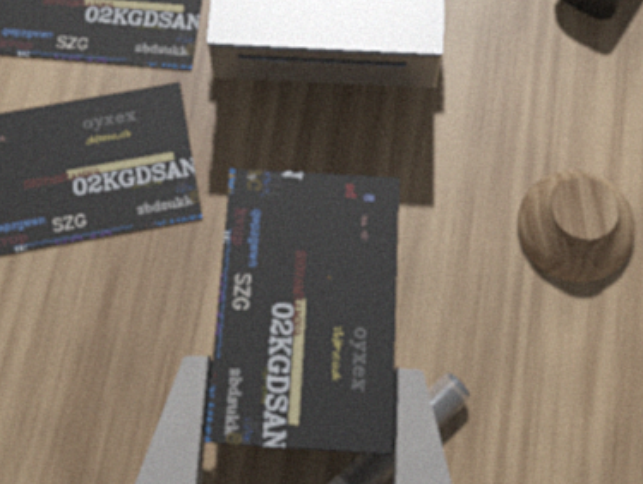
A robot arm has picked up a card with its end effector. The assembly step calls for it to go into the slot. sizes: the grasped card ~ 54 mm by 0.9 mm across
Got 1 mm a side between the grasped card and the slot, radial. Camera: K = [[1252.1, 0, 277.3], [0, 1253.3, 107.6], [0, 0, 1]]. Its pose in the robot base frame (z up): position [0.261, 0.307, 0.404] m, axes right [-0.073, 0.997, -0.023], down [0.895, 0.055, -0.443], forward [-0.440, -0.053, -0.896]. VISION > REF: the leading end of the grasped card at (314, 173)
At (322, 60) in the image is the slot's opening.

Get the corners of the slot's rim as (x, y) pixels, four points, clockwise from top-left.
(237, 54), (407, 62), (406, 66), (238, 58)
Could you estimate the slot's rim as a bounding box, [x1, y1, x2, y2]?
[237, 54, 407, 66]
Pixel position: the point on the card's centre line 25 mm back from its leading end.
(310, 247)
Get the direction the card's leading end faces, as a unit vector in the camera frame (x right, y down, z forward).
[0.07, -0.89, 0.44]
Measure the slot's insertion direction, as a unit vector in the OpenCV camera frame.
[0.07, -0.90, 0.44]
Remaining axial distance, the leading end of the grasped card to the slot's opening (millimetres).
41 mm
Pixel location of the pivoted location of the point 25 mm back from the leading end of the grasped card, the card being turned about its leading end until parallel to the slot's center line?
(310, 248)
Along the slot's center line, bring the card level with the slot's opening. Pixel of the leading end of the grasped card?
(321, 60)
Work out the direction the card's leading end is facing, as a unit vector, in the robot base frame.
[-1.00, -0.01, 0.00]
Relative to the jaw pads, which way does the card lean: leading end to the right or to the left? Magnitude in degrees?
0°
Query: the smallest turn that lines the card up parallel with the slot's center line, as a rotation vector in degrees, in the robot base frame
[0, 0, 0]
